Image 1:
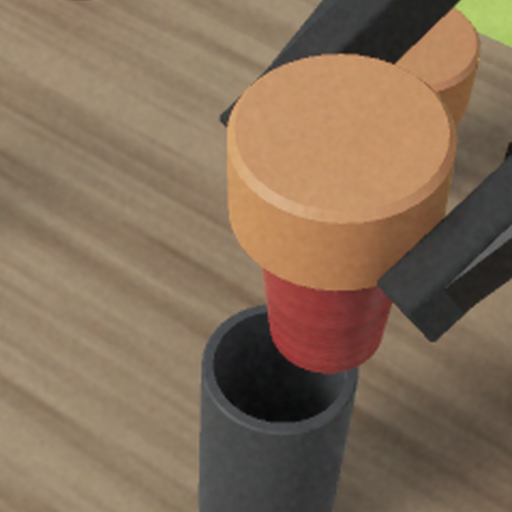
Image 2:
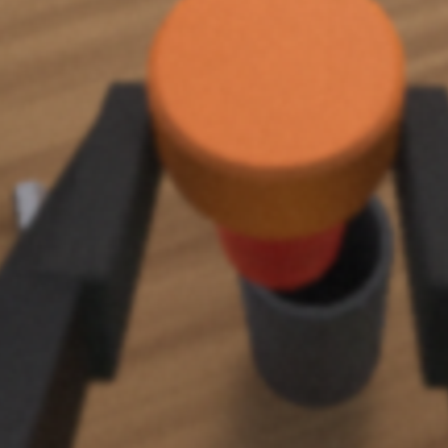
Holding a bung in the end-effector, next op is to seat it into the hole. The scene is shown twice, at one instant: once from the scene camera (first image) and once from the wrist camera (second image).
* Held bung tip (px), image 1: (326, 325)
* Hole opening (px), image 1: (280, 365)
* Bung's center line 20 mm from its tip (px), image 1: (333, 238)
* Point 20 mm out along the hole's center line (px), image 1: (288, 287)
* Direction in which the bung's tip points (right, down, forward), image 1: [0.05, 0.58, 0.82]
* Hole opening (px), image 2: (313, 238)
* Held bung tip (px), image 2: (279, 230)
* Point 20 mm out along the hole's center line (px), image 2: (312, 177)
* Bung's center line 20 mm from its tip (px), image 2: (278, 156)
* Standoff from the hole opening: 12.7 mm
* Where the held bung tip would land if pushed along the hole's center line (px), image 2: (282, 266)
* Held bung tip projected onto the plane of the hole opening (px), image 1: (319, 373)
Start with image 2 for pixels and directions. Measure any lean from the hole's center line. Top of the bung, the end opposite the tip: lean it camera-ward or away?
Camera-ward
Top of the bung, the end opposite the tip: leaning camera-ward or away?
Away
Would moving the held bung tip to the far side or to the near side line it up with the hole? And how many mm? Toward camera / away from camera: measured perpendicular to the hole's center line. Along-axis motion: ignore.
3.9 mm to the far side
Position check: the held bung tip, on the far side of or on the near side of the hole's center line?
Near side
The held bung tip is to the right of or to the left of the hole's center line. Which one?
Left
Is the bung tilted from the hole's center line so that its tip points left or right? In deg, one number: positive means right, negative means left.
-2
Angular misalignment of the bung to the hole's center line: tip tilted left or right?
Left
